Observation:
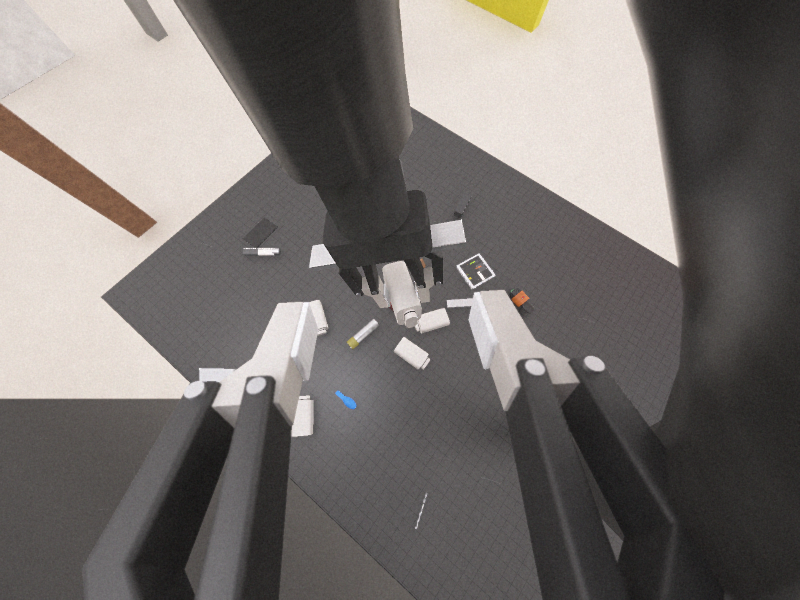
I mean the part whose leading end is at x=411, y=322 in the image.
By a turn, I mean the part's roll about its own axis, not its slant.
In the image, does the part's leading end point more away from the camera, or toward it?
toward
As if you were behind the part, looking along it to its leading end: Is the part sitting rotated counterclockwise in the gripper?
yes
